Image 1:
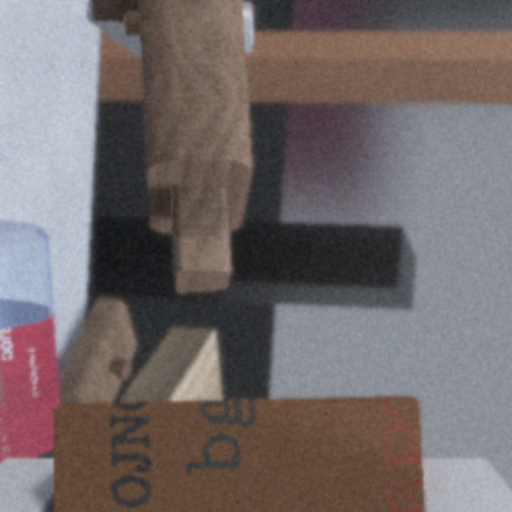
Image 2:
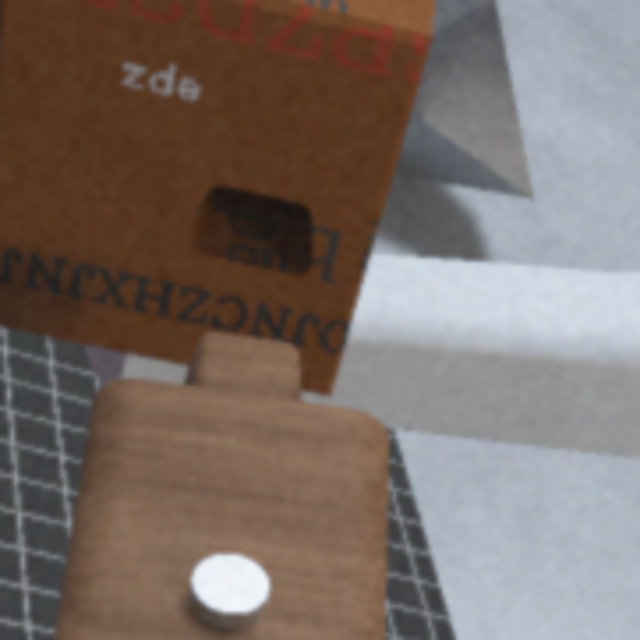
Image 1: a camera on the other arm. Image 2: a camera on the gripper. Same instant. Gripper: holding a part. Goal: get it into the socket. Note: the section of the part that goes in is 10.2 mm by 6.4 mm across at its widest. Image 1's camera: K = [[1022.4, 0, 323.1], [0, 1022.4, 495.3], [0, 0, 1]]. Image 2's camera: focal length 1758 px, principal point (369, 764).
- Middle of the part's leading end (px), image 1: (202, 281)
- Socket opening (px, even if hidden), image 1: (222, 416)
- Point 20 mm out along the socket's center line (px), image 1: (217, 251)
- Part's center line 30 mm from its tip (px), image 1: (189, 36)
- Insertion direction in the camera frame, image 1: [0.04, 0.99, -0.10]
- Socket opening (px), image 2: (254, 230)
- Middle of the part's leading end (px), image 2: (246, 365)
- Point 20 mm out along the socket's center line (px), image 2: (233, 376)
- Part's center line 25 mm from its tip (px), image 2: (225, 586)
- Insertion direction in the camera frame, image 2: [0.05, -0.79, 0.61]
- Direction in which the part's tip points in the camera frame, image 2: [0.02, -0.81, 0.58]
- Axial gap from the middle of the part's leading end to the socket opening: 1.60 cm
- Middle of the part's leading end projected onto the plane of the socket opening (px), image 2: (262, 249)
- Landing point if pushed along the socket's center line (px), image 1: (206, 415)
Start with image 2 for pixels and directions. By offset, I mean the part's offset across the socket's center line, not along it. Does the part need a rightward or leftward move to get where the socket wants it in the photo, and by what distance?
Leftward, 0.9 mm
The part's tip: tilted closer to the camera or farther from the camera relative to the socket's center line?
Closer
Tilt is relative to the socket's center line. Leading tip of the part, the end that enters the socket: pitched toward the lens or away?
Toward the lens
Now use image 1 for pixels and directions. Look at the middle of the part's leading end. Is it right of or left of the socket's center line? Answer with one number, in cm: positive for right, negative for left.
-0.19
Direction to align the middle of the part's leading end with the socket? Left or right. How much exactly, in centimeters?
Right, 0.19 cm
